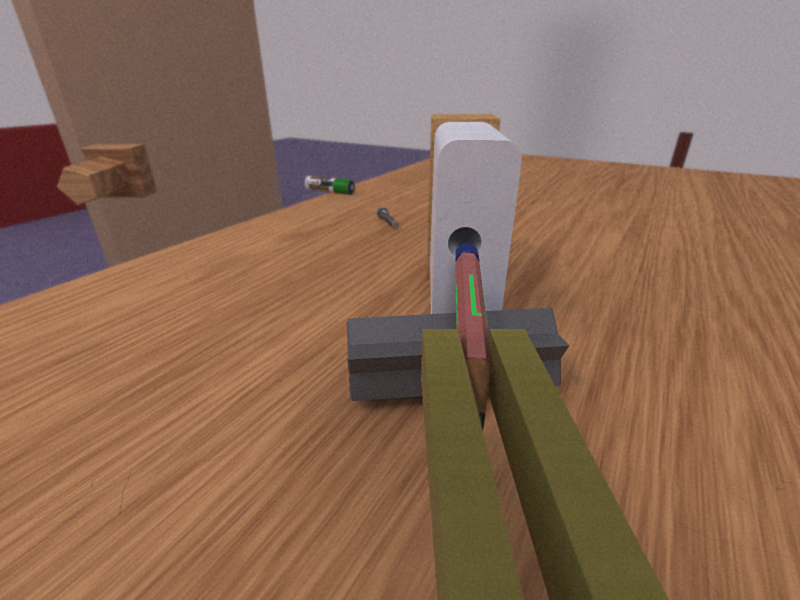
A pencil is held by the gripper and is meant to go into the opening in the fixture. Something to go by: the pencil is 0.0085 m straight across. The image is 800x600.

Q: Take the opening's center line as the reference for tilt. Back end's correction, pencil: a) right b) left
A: a
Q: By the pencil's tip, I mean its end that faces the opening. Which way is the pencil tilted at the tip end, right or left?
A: Right
